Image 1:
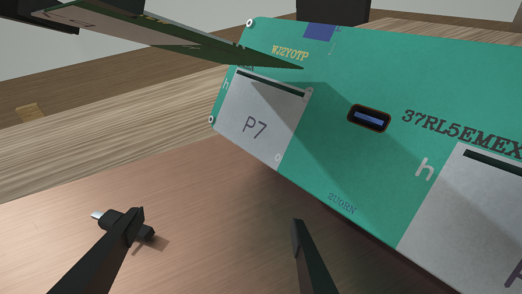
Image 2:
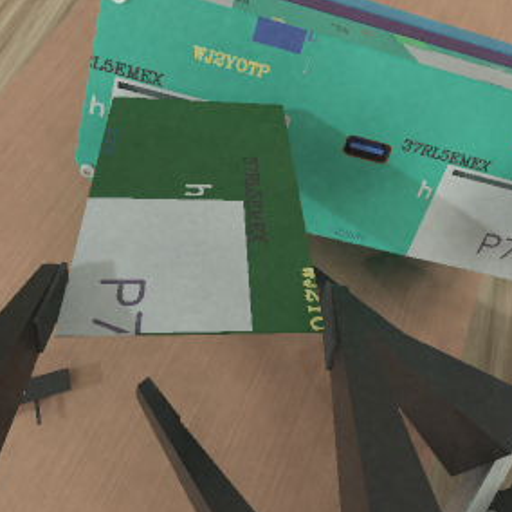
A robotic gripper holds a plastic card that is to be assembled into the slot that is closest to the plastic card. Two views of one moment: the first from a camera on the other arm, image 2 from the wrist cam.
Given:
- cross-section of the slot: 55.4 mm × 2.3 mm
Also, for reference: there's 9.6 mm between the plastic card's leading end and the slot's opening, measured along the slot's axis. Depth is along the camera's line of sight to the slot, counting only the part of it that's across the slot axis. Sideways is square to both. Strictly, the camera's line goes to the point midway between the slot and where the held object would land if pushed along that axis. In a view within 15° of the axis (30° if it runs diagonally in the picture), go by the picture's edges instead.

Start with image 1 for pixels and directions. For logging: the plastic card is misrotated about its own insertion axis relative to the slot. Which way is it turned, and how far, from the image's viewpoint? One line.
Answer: counterclockwise 10 degrees

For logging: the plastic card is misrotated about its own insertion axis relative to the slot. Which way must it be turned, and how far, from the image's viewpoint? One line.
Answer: clockwise 10 degrees

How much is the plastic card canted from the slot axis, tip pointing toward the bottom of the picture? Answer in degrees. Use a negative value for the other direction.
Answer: -10

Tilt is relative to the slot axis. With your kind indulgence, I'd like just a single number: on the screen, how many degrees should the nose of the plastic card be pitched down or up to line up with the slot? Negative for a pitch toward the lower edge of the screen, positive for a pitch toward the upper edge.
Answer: -10°

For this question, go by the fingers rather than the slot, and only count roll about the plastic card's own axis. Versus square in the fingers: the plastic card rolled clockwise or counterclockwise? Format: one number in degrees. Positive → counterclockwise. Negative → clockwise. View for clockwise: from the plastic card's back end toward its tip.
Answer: -1

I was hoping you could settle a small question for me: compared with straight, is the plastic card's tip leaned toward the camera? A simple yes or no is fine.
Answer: No

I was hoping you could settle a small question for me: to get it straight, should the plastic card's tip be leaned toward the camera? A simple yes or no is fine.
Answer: Yes
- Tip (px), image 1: (258, 65)
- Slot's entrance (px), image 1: (266, 81)
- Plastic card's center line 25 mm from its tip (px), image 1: (224, 55)
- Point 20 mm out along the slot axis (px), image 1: (241, 67)
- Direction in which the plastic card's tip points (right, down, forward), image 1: [0.62, -0.08, 0.78]
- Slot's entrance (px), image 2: (198, 105)
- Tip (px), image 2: (199, 101)
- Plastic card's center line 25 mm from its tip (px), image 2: (198, 149)
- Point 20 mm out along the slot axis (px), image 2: (192, 128)
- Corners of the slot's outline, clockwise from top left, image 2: (118, 81), (277, 122), (275, 128), (117, 87)
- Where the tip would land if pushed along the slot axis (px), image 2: (202, 91)
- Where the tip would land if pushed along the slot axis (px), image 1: (270, 72)

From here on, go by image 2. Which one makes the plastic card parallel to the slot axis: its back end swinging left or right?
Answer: Left

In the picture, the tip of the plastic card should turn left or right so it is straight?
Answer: right

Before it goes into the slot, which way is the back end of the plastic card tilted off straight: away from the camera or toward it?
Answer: The back end is tilted 11° away from the camera.

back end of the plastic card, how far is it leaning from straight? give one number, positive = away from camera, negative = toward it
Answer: +11°
